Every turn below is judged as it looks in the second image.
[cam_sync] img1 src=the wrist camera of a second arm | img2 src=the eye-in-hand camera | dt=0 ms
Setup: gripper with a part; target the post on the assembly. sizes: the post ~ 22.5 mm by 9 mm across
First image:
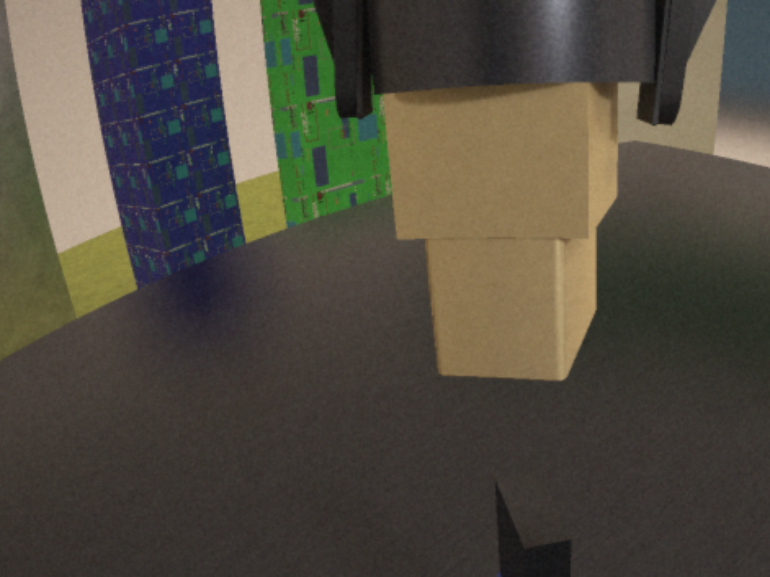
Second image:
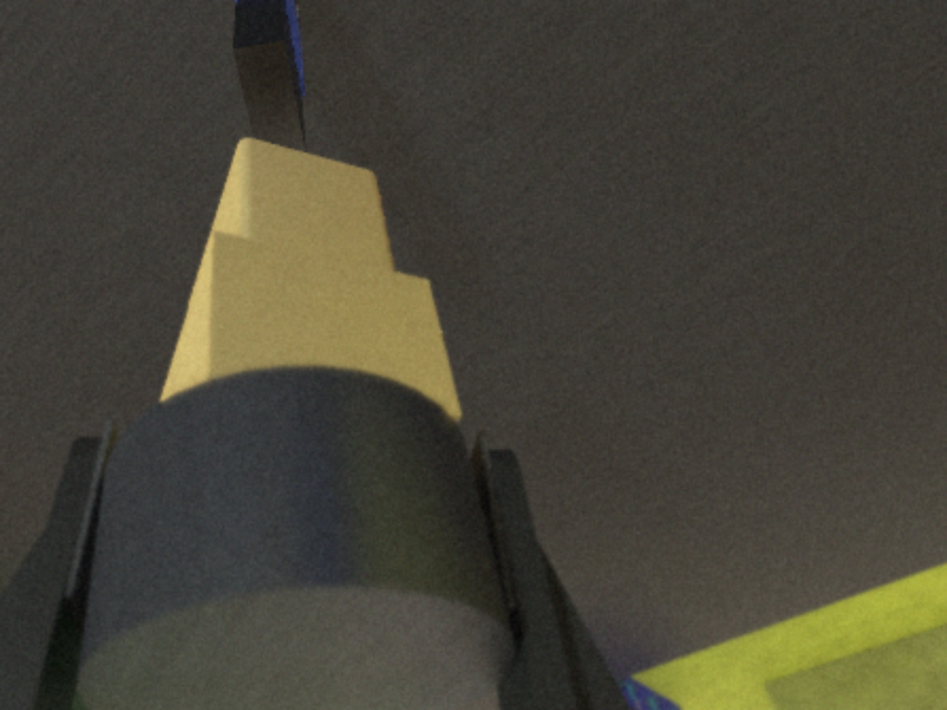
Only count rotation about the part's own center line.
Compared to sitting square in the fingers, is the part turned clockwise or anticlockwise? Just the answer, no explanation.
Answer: Clockwise
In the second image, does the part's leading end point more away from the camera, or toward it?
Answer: Away
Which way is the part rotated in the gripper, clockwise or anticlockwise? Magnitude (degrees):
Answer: 17° clockwise
